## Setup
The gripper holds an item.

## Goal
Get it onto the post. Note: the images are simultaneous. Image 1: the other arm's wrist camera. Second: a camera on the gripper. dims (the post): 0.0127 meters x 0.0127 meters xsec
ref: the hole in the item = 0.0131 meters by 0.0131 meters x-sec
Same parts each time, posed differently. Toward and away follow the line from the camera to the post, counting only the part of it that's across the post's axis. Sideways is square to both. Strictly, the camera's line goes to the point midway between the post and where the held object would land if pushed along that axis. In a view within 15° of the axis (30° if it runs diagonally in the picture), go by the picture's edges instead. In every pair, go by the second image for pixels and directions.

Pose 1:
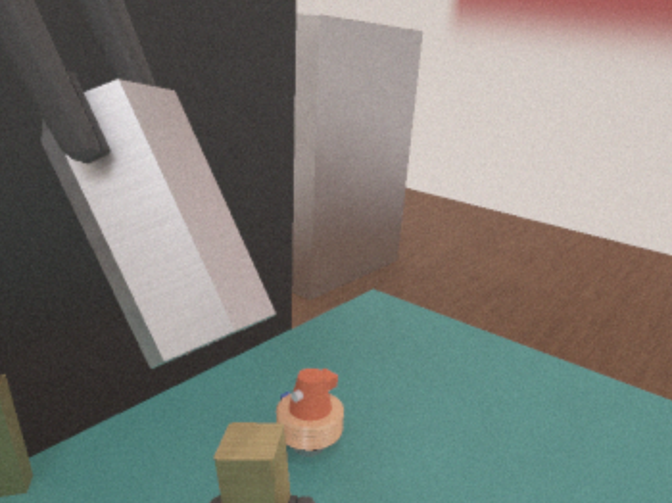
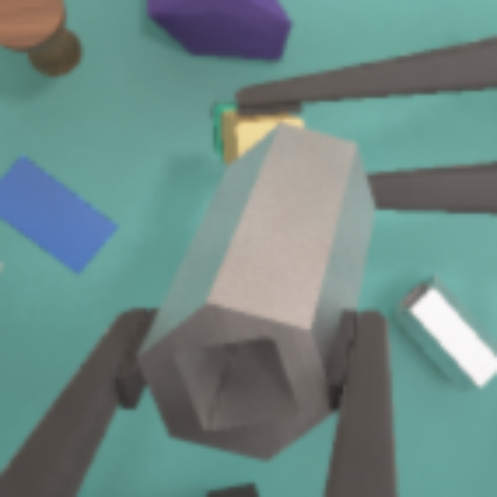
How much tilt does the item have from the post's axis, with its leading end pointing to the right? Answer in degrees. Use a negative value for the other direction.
16.4
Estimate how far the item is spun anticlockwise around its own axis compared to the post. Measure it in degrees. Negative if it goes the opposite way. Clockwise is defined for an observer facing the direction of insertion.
11.9
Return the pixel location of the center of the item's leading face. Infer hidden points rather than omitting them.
[302, 186]
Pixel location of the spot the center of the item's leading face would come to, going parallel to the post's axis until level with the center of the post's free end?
[285, 171]
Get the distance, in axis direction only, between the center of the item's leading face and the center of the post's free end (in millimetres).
25.8

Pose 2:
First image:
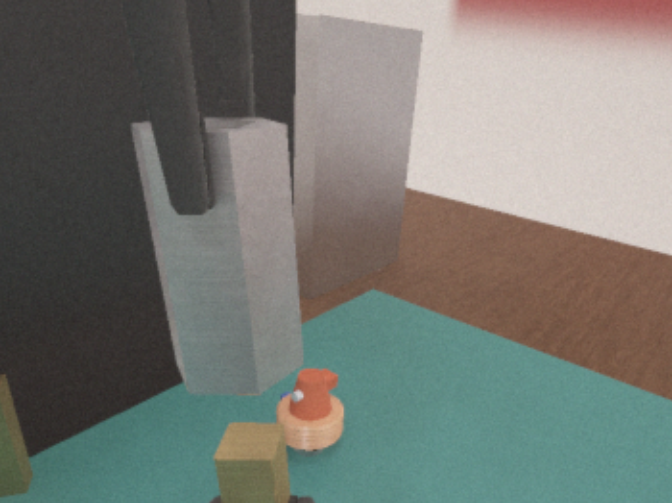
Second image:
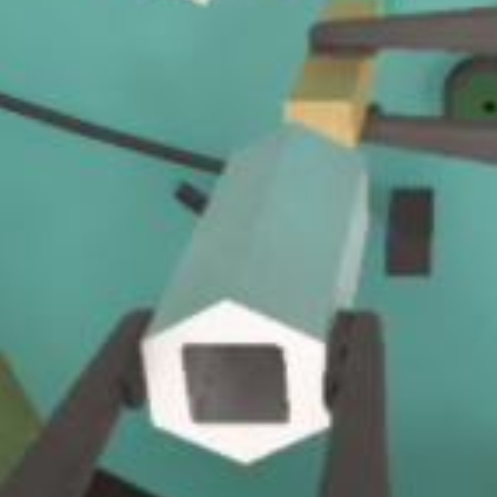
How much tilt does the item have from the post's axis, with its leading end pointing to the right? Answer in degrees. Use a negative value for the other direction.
0.0
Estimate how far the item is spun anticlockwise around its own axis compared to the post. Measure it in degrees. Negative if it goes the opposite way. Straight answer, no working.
0.0
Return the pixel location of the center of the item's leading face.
[301, 186]
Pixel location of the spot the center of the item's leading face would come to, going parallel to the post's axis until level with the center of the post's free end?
[319, 131]
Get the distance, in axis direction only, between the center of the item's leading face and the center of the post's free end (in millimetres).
19.3

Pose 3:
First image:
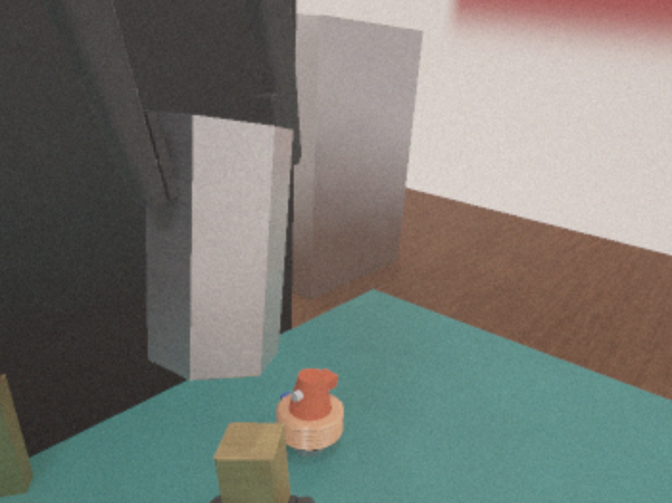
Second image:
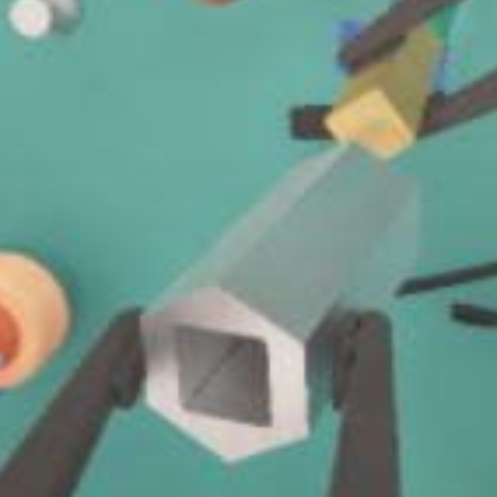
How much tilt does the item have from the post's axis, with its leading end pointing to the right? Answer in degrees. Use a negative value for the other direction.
10.2
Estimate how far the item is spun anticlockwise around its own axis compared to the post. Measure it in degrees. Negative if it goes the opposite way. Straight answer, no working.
-33.8
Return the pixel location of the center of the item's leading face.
[357, 209]
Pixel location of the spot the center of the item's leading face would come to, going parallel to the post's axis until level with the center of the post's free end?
[376, 159]
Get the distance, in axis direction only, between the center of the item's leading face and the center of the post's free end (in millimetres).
19.9

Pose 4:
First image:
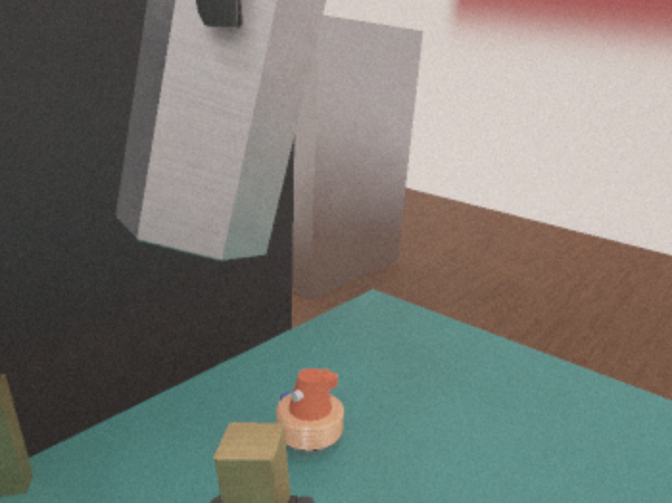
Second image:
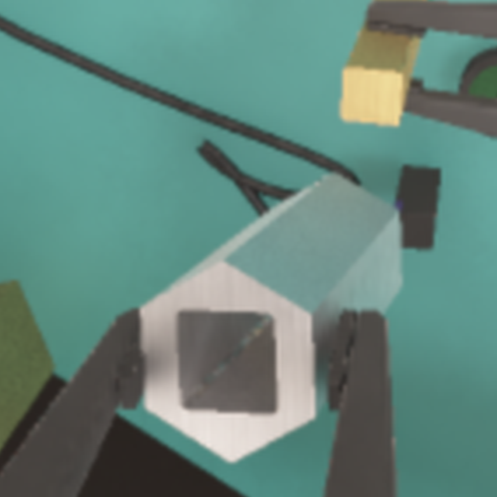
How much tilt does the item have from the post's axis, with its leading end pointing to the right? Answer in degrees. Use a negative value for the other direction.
11.2
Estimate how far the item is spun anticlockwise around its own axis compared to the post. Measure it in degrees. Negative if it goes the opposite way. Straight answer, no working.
8.7
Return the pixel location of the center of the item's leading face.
[337, 245]
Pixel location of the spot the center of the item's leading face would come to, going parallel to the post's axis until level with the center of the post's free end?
[377, 117]
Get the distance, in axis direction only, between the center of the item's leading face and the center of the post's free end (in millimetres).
46.7

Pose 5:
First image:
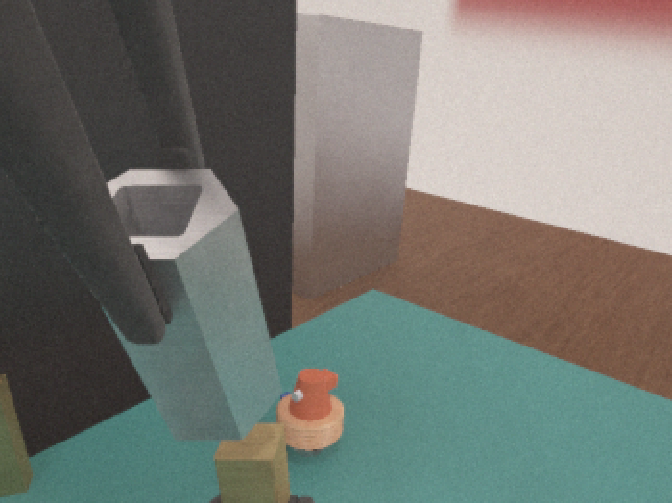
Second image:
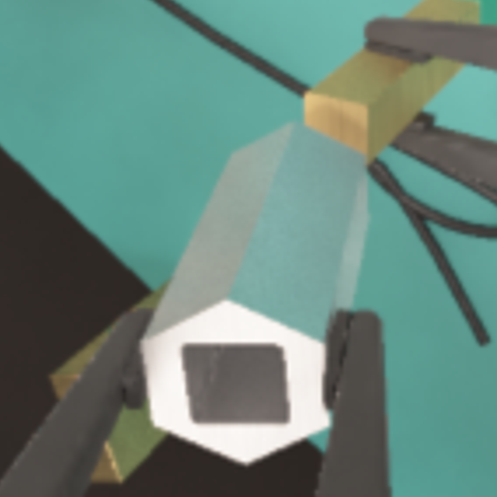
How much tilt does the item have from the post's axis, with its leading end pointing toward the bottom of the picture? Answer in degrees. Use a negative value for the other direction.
-15.5
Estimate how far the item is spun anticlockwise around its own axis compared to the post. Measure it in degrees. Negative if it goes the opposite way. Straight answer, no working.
1.7
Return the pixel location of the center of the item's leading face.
[301, 186]
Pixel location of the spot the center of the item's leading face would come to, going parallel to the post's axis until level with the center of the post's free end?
[335, 154]
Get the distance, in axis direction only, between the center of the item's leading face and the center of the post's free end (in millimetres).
11.9
